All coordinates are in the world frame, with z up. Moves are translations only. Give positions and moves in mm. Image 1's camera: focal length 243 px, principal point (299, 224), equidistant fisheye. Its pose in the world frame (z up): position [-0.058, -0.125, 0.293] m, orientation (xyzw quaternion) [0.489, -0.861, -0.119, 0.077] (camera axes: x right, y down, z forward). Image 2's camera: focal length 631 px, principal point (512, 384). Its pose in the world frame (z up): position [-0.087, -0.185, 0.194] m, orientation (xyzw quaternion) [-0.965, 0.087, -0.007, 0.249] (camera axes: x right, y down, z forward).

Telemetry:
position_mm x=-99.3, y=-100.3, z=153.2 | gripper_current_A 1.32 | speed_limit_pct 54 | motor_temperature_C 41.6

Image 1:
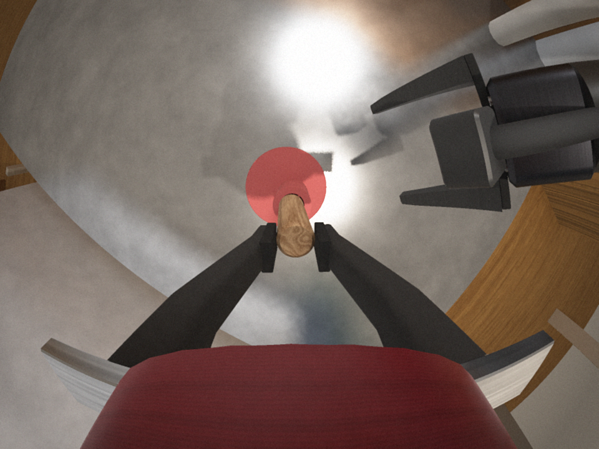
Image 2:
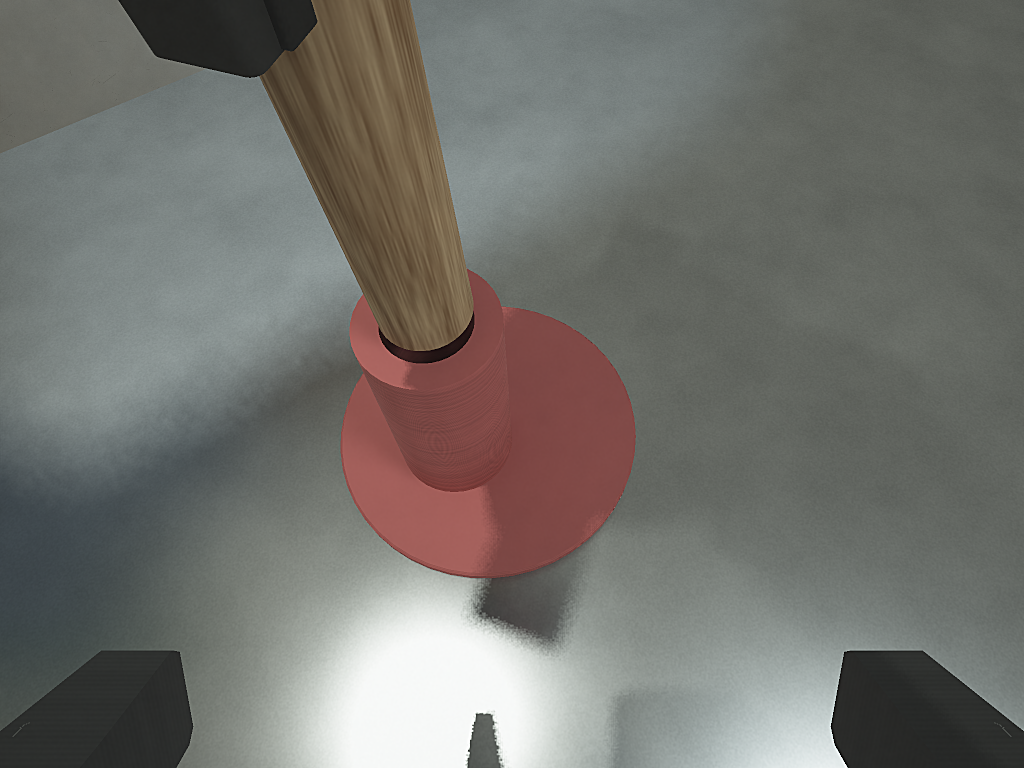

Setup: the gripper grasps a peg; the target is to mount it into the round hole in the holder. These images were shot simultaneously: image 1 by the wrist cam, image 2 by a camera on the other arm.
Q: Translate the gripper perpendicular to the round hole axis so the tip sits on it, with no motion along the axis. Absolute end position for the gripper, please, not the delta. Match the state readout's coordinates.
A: x=-99.8, y=-101.1, z=153.2
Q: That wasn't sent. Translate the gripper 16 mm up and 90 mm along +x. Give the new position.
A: x=-9.3, y=-100.3, z=169.2
